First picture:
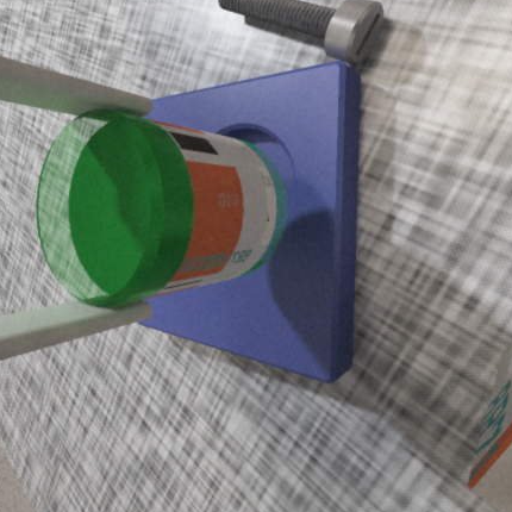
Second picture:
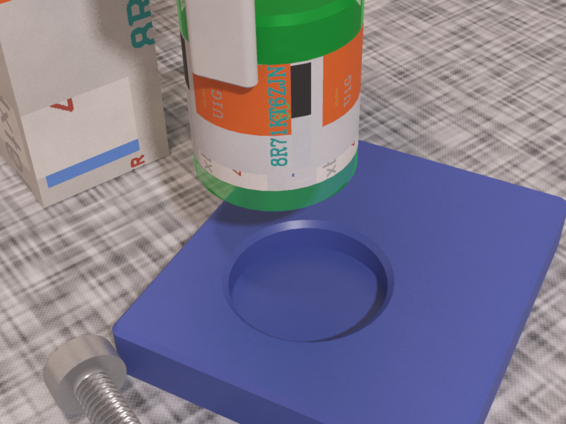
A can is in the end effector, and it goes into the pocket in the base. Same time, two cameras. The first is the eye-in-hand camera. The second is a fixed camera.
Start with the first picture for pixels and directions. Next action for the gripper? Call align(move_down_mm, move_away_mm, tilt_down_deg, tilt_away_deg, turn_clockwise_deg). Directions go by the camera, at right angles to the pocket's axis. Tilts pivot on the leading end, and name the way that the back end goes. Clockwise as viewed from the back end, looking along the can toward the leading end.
align(-9.6, 16.3, 0, 0, 0)
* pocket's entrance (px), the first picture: (237, 185)
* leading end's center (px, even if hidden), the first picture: (224, 208)
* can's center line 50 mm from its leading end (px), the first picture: (123, 208)
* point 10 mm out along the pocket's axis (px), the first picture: (224, 184)
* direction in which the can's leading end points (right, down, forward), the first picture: [0.68, 0.00, 0.73]
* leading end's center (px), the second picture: (275, 163)
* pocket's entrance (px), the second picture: (307, 276)
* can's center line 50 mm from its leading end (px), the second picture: (271, 18)
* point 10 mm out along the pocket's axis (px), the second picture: (307, 254)
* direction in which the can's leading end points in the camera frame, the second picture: [0.02, 0.76, 0.65]
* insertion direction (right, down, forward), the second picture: [0.02, 0.76, 0.65]
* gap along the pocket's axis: 33.9 mm
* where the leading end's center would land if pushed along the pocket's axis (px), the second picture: (278, 242)
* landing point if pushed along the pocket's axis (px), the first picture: (269, 208)
